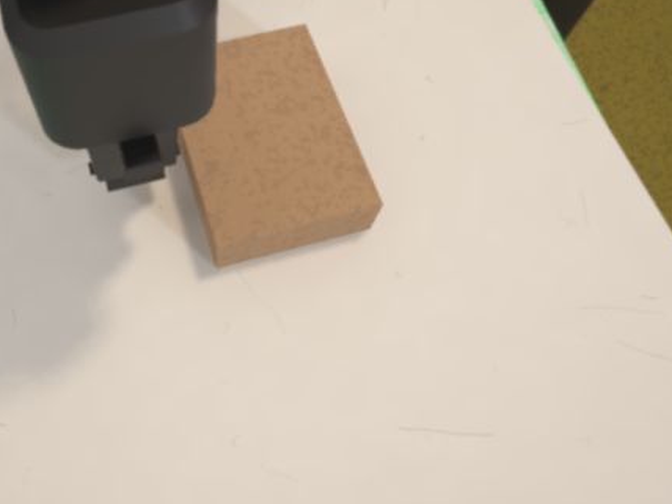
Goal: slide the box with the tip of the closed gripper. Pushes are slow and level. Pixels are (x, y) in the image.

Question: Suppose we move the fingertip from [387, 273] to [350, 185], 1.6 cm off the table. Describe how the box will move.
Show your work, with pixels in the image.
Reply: In the image, it goes mostly up.
The center of mass is at [262, 140]. Projected to the push's height, it's at [263, 134].
The push's line passes right of the center of mass.
Pushing up, right of the center of mass, turns it counterclockwise.
Answer: It slides, and turns counterclockwise by about 10° (seen from above).
